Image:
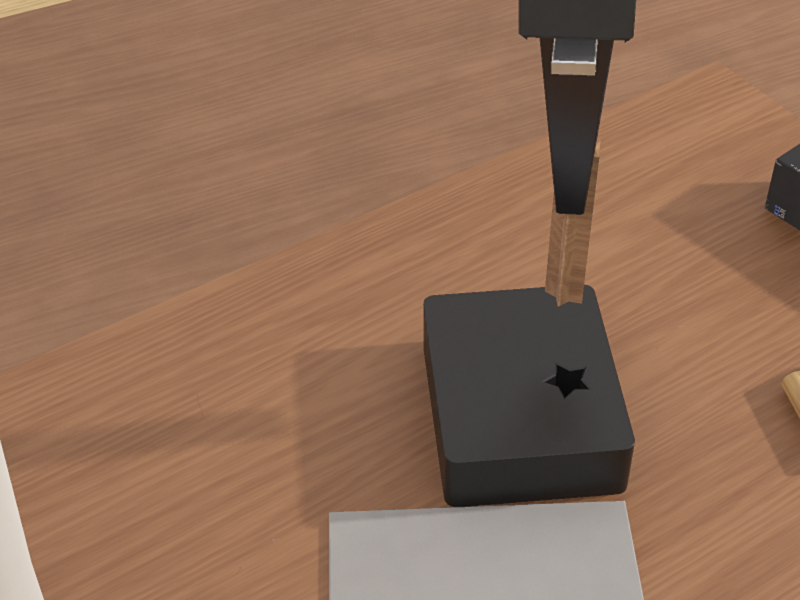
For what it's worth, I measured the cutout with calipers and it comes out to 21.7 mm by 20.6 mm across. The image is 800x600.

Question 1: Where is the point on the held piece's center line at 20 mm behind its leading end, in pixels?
[568, 262]

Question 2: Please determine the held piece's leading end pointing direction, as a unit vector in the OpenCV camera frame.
[0.01, 0.70, 0.72]

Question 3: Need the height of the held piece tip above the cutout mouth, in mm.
37.1

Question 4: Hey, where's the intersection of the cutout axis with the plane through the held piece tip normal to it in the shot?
[573, 325]

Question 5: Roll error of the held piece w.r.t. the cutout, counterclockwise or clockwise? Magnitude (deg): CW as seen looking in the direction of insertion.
13 deg clockwise

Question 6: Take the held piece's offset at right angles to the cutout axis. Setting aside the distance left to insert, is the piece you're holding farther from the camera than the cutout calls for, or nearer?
Farther

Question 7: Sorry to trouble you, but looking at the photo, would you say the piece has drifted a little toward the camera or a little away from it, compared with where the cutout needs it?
away
